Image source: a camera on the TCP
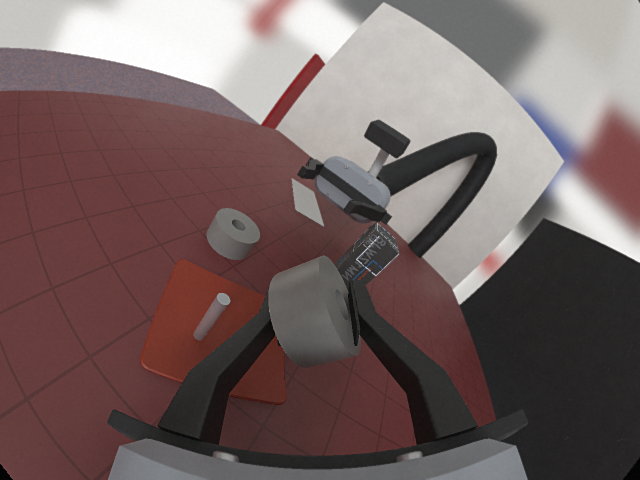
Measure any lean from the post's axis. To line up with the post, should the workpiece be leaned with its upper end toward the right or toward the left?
Its upper end should be leaned toward the left.

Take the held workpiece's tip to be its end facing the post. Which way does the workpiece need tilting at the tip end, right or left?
Right

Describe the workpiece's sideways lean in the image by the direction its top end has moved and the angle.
Right, 25°

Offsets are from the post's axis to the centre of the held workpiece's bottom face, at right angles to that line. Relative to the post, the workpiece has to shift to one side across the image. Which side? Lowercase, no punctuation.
left

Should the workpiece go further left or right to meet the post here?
left

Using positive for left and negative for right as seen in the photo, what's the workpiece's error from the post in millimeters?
-30 mm
